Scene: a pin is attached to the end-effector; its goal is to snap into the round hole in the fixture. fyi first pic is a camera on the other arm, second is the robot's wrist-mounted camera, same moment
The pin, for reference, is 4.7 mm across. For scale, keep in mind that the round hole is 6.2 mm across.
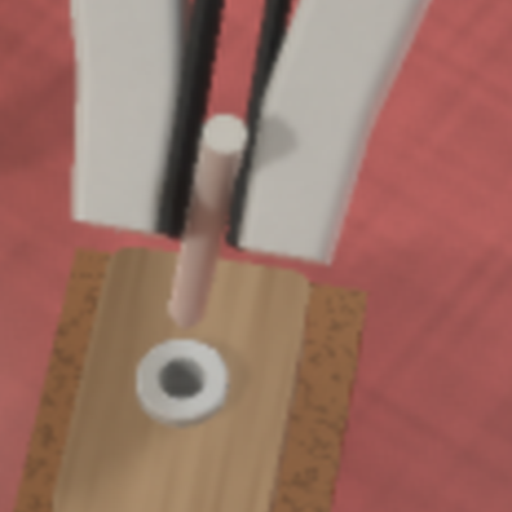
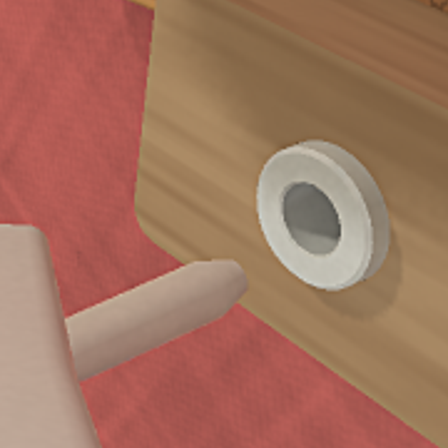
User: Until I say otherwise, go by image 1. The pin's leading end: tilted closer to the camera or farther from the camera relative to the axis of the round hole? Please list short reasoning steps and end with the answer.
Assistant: If it were straight, the pin would be seen about 32° from end-on
It's seen about 26° from end-on
Its back end leans 32 - 26 = 6° closer to the camera, so its leading end points farther from the camera
Answer: farther
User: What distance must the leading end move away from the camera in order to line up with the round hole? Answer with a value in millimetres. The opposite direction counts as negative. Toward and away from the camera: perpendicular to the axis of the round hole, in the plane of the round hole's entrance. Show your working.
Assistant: Image 1: leading end at (185, 318), round hole at (182, 377)
Image 2: leading end at (236, 276), round hole at (308, 220)
Let g be the gap along the axis, d the offset away from image 1's camera, and s the offset to the right in image 1
s ≈ 0.6 mm
In image 1 it looks 7.4 mm out along the axis: 0.51 g + 0.86 d = 7.4
In image 2 it looks 6.7 mm out along the axis: 0.74 g - 0.55 d + 0.38 s = 6.7
Solving: g = 10.5 mm, d = 2.4 mm
Answer: -2.4
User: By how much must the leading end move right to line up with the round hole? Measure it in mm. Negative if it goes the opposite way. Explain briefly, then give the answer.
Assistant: Leading end at (185, 318), round hole at (182, 377)
Gap along the axis ≈ 10.5 mm
Pushed straight in, it lands at (186, 361)
Its miss has a component of 4.3 px right
Scale that way ≈ 7.55 px/mm
Offset = 4.3 / 7.55 = 0.6 mm
Answer: -0.6
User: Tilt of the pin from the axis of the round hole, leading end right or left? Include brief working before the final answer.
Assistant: Leading end at (185, 318)
30 mm back along its center line: (210, 202)
If it were straight, that would be at (184, 176)
The difference has a component of 26.2 px right
At about 8.72 px/mm, that's 26.2 / 8.72 = 3.0 mm
Its back end leans asin(3.0 / 30) = 6° that way, so its leading end points left
Answer: left
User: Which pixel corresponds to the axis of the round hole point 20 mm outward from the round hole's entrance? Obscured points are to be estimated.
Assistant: (180, 293)
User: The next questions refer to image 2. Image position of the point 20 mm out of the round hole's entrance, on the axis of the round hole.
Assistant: (119, 299)
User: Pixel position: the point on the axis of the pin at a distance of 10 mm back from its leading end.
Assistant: (128, 325)
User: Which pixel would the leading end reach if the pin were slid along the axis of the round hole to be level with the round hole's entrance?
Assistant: (331, 235)
